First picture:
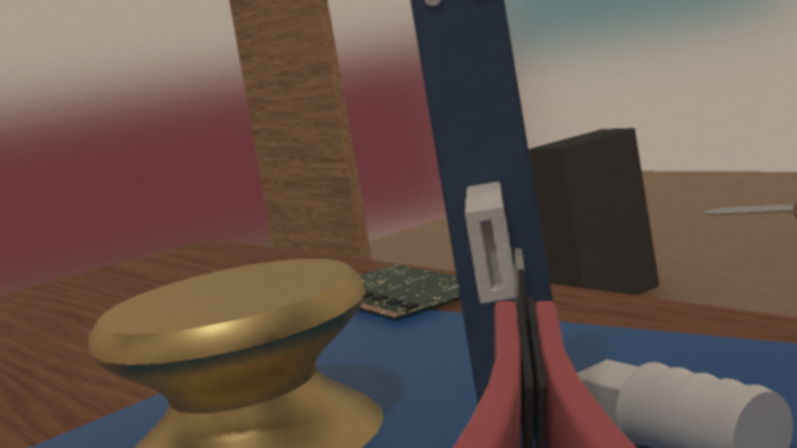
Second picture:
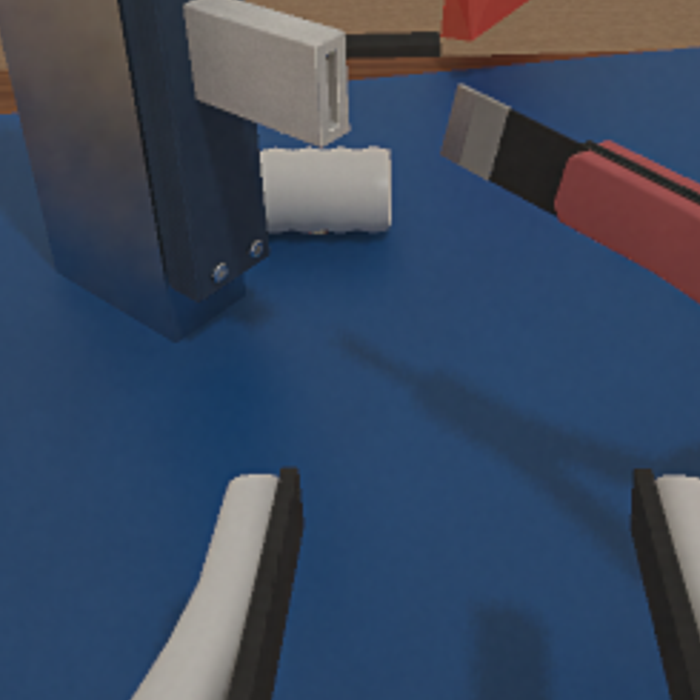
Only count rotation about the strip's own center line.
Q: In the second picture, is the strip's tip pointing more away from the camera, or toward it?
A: Away
